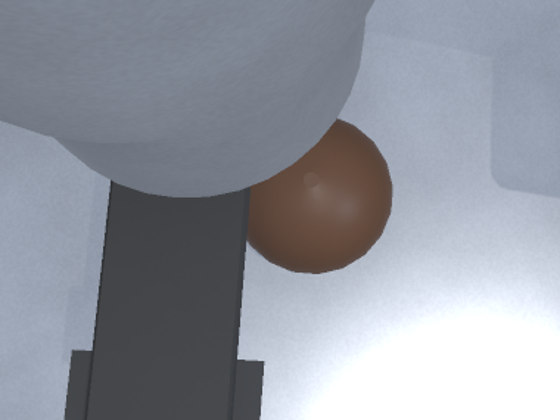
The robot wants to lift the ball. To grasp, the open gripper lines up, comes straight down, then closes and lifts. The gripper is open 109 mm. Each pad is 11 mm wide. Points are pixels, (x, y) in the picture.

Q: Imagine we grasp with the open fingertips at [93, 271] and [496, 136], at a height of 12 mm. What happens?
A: It's held firmly, and lifts cleanly.
